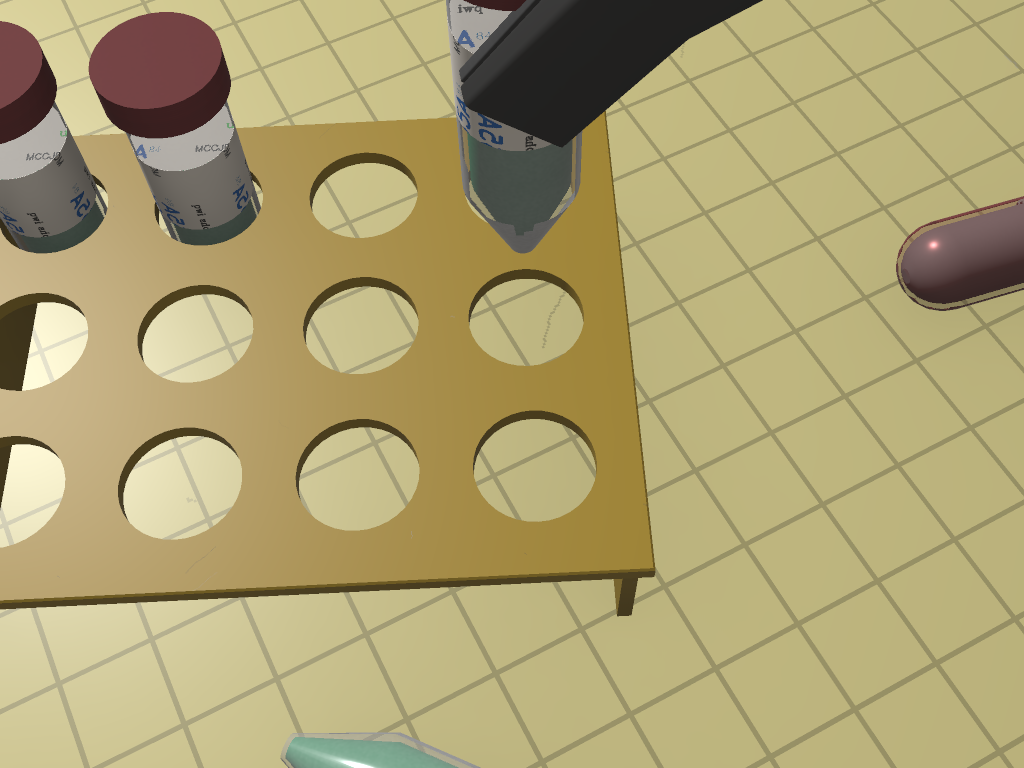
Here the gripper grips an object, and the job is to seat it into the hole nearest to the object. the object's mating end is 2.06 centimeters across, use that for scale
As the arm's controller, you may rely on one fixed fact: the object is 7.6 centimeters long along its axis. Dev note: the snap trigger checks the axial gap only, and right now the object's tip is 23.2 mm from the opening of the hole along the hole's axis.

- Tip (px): (523, 242)

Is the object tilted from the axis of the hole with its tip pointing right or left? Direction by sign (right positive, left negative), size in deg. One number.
0

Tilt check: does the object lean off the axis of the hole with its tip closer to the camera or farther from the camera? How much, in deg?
0°
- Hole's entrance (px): (526, 316)
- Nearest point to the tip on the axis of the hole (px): (524, 247)

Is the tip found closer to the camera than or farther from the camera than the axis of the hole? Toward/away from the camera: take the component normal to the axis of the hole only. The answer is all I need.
Farther

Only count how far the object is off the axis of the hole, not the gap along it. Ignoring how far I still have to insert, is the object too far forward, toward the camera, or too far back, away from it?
It's too far back.
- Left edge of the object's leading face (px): (509, 242)
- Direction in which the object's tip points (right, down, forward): [0.02, 0.50, 0.86]
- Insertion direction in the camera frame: [0.02, 0.50, 0.86]
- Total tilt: 0°
